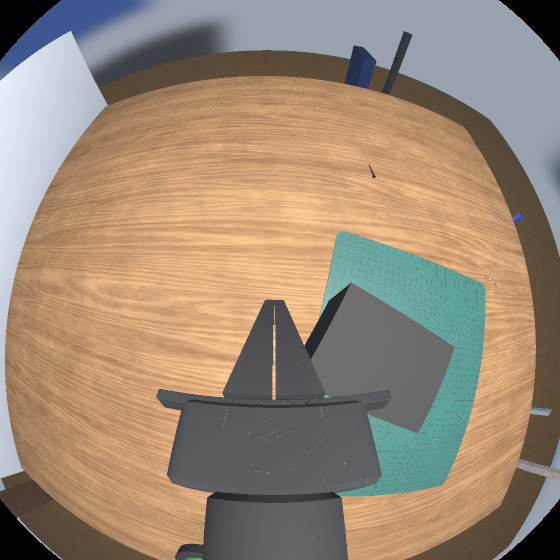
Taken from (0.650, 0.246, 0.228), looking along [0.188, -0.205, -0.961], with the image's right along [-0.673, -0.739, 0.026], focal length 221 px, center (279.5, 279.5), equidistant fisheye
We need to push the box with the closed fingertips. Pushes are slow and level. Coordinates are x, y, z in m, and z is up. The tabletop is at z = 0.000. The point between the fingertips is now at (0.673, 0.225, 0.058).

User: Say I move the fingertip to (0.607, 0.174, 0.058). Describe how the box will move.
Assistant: It slides, and turns clockwise by about 15° (seen from above).

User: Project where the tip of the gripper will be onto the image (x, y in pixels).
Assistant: (373, 318)

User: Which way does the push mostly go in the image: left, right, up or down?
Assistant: right

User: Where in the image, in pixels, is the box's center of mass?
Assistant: (371, 362)

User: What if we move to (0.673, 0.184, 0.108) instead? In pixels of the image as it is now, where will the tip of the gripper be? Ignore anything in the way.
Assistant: (324, 242)

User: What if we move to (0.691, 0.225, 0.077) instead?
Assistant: (257, 278)
